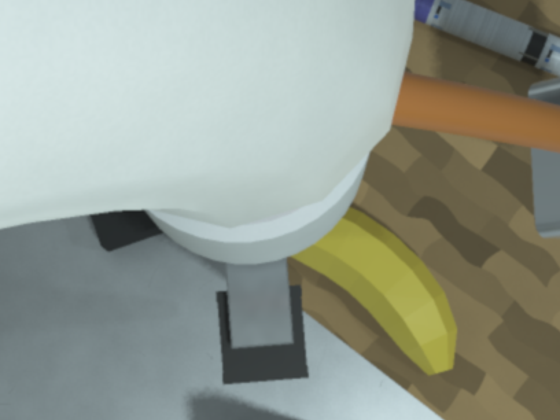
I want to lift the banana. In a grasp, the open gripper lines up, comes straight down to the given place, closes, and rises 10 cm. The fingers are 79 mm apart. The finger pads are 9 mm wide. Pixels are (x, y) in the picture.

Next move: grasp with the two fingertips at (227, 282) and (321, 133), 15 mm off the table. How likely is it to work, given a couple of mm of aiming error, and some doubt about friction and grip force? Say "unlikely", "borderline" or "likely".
borderline
